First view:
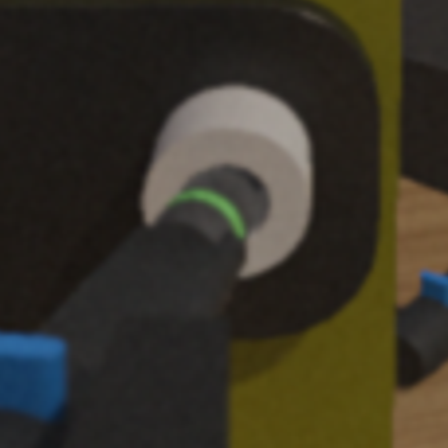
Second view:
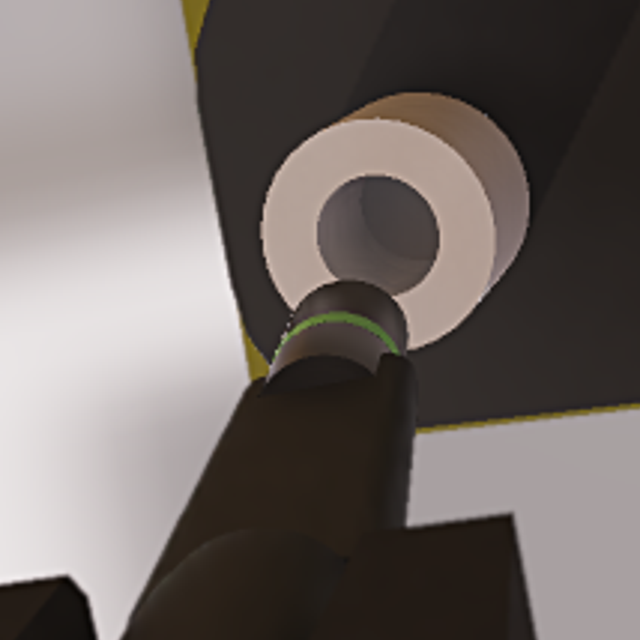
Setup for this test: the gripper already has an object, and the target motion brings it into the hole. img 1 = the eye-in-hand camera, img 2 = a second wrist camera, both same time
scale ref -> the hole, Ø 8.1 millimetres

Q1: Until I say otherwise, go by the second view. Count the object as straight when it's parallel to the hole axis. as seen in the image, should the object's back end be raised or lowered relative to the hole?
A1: it should be raised.

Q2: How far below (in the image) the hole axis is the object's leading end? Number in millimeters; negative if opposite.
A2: 4

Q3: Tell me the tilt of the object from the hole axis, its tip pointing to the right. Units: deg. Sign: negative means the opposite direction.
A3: -12

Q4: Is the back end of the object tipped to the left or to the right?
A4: right

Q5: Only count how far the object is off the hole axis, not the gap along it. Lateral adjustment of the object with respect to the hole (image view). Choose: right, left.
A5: Left

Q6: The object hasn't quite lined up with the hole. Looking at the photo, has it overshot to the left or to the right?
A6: It has overshot to the right.
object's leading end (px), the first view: [219, 206]
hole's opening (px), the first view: [227, 204]
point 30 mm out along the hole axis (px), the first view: [200, 408]
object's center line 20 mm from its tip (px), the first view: [141, 315]
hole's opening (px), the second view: [377, 236]
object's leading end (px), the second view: [349, 334]
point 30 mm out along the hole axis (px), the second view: [178, 400]
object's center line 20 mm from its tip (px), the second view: [302, 489]
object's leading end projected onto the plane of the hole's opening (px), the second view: [389, 295]
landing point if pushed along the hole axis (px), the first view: [225, 165]
